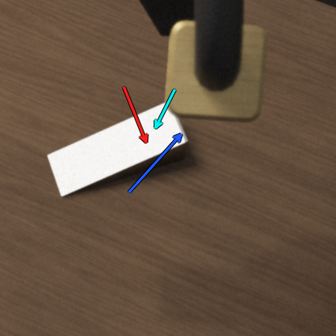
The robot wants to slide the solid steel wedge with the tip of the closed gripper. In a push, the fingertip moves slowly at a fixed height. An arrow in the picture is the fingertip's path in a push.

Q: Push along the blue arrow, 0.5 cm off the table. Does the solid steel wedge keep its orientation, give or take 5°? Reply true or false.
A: false
